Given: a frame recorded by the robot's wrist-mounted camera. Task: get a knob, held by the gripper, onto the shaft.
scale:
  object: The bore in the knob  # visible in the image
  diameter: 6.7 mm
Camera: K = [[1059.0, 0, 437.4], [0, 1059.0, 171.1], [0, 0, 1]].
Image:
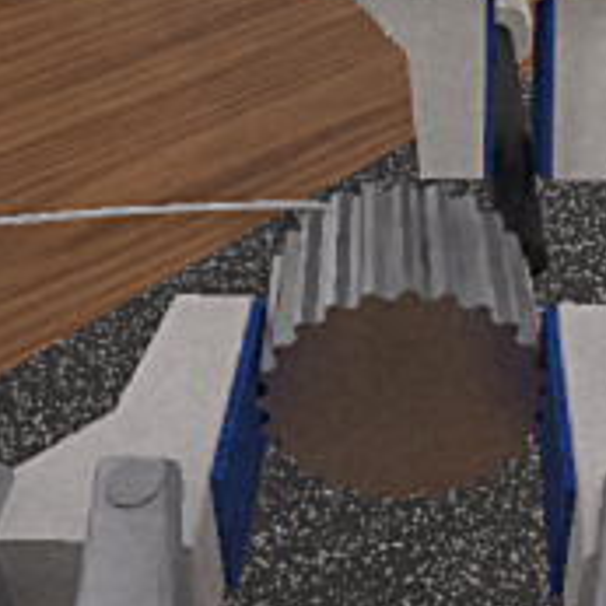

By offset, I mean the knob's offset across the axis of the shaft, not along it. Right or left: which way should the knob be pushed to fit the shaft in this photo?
It should be pushed to the right.

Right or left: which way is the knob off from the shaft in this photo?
It's off to the left.

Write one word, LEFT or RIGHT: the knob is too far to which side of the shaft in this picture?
LEFT

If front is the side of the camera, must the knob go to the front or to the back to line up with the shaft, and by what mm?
To the back, 5 mm.

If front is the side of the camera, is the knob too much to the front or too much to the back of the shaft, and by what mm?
Too much to the front, 5 mm.

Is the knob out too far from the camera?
No

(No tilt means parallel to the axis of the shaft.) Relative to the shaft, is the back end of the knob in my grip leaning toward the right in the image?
Yes

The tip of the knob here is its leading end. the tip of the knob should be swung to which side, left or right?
right
